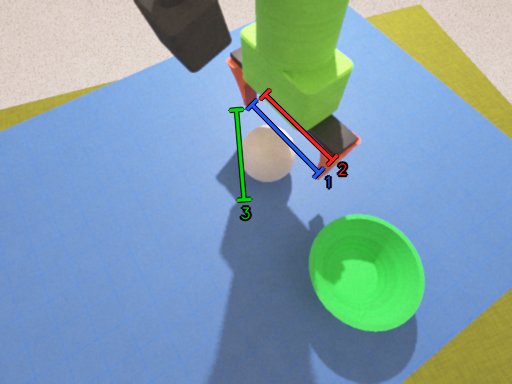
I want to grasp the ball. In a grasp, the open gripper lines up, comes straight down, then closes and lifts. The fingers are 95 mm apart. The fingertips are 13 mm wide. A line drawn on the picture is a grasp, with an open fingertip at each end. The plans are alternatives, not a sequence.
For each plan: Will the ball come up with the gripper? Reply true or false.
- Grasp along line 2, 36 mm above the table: false
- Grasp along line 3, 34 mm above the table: false
